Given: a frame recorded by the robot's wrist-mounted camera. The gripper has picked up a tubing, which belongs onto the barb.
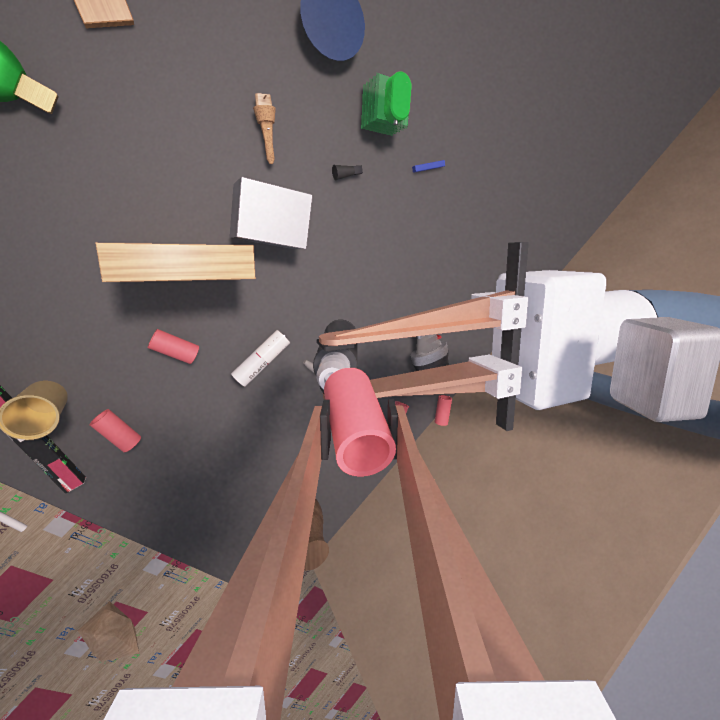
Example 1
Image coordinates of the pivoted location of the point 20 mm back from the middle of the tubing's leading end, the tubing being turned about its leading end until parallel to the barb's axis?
[345, 407]
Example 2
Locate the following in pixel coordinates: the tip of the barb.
[332, 380]
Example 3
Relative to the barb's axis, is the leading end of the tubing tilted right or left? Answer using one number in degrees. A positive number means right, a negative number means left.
-12.1
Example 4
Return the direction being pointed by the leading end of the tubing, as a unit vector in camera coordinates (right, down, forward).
[-0.20, -0.45, 0.87]
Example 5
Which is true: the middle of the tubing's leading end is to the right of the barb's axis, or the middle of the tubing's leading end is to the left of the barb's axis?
Right
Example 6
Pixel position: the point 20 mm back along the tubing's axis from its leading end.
[355, 415]
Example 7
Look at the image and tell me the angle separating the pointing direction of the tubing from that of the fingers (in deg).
15.5
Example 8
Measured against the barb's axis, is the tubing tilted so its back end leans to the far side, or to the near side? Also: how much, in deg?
9.7° to the far side
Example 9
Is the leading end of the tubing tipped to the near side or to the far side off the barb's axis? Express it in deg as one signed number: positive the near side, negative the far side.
9.7
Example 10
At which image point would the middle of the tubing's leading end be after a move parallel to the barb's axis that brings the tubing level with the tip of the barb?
[347, 379]
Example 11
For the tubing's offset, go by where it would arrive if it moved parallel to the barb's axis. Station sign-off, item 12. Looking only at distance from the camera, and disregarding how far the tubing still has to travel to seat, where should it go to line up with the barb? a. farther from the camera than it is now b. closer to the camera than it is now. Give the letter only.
a
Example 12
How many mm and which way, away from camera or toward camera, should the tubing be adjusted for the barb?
1.2 mm away from the camera.
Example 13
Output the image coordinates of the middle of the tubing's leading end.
[347, 387]
